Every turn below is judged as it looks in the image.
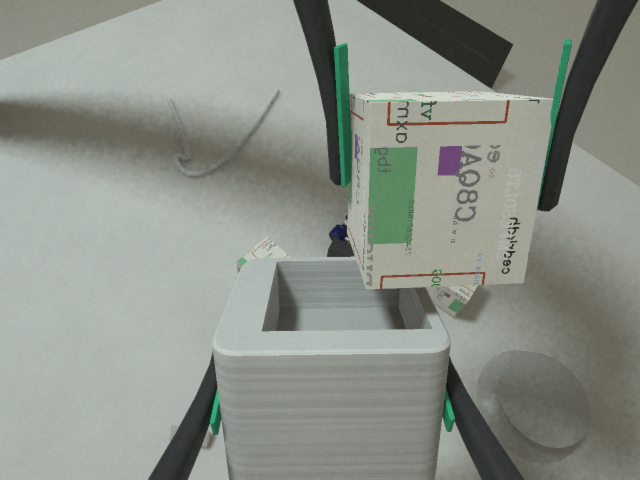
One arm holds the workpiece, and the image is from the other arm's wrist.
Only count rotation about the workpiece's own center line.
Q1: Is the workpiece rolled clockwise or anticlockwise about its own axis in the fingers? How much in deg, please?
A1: anticlockwise, 29.4 degrees

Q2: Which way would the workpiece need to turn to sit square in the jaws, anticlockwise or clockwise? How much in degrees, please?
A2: clockwise, 29.4 degrees
